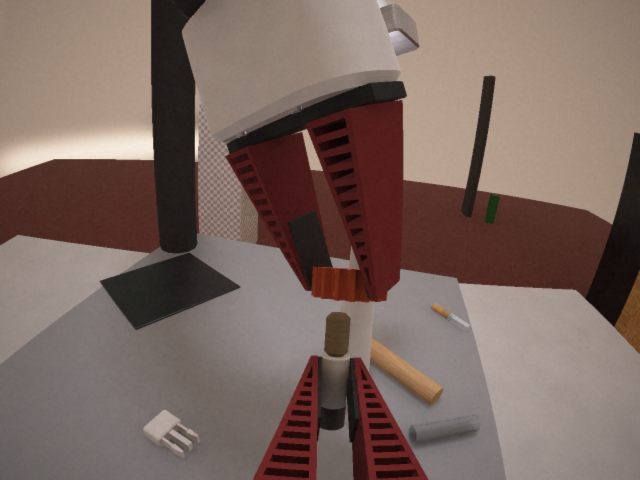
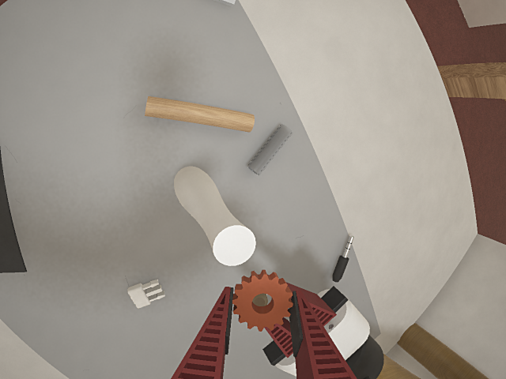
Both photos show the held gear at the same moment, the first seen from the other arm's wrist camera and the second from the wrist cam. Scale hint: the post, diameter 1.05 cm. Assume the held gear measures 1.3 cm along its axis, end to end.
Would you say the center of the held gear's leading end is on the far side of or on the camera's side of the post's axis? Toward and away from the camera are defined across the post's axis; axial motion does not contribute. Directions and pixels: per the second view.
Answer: camera's side

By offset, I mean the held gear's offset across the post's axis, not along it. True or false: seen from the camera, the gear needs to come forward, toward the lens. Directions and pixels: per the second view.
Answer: False
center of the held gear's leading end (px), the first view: (349, 297)
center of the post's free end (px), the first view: (338, 313)
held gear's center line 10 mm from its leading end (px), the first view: (350, 274)
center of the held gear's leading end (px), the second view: (261, 297)
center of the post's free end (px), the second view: (259, 302)
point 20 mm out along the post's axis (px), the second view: (261, 313)
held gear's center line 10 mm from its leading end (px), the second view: (262, 302)
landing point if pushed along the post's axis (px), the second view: (260, 293)
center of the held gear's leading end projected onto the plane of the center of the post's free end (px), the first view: (348, 312)
